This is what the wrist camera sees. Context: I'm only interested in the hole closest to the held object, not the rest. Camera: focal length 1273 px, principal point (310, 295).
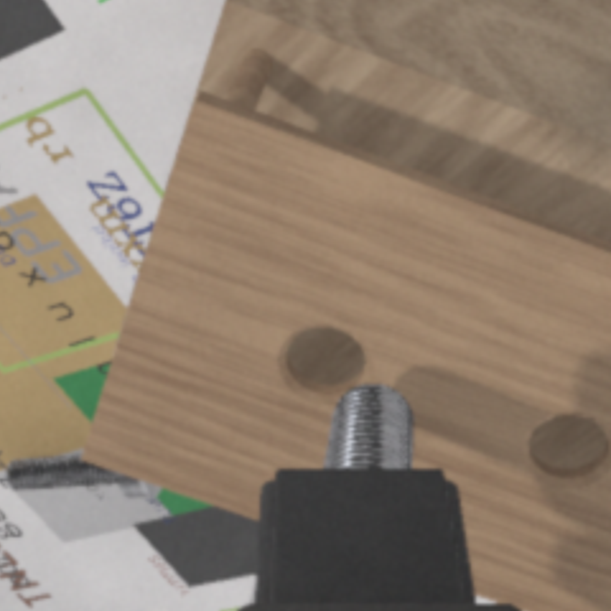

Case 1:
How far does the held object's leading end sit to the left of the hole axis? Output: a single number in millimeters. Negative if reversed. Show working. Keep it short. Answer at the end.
Tip at (373, 417), hole at (325, 365)
Gap along the axis ≈ 13.8 mm
Pushed straight in, it lands at (379, 365)
Its miss has a component of 54.2 px right
Scale that way ≈ 6.45 px/mm
Offset = 54.2 / 6.45 = 8.4 mm
Answer: -8.4
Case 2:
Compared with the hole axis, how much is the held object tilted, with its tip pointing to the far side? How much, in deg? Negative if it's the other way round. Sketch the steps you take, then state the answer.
Tip at (373, 417)
10 mm back along its center line: (370, 450)
If it were straight, that would be at (368, 460)
The difference has a component of 9.5 px to the near side
At about 5.74 px/mm, that's 9.5 / 5.74 = 1.7 mm
Its tail end leans asin(1.7 / 10) = 10° that way, so its tip points to the far side
Answer: 10
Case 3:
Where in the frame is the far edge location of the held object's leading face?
(367, 452)
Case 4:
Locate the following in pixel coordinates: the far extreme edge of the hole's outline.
(320, 397)
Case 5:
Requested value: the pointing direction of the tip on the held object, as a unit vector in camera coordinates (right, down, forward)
[0.09, -0.36, 0.93]
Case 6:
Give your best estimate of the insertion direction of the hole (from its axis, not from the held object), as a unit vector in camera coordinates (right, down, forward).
[0.12, -0.51, 0.86]
